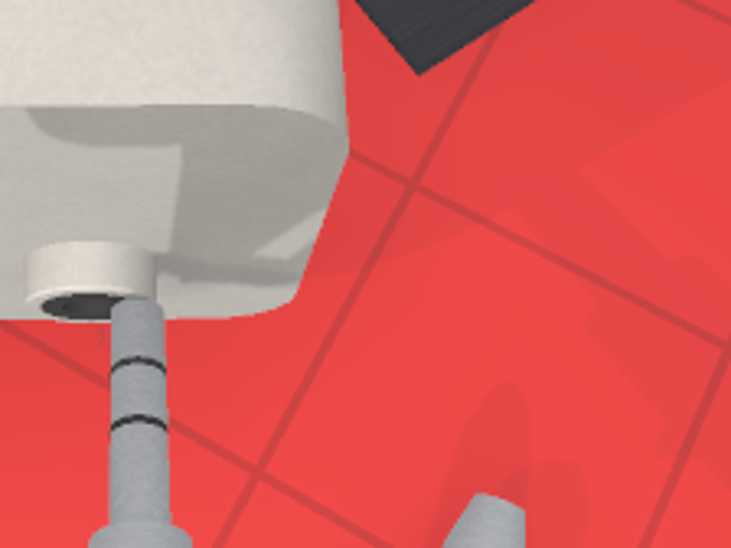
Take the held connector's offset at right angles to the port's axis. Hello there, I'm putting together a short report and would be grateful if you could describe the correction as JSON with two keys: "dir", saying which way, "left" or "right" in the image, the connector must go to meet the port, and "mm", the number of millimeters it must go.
{"dir": "left", "mm": 5.6}
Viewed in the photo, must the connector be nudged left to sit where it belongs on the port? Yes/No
Yes
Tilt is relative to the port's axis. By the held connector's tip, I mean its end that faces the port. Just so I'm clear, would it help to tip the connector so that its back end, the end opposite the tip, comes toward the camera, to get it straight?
No
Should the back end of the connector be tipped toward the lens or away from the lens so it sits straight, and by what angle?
Away from the lens, 20°
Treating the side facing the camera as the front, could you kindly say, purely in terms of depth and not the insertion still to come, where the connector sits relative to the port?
In front of it
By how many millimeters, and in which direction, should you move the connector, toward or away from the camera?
3.4 mm away from the camera
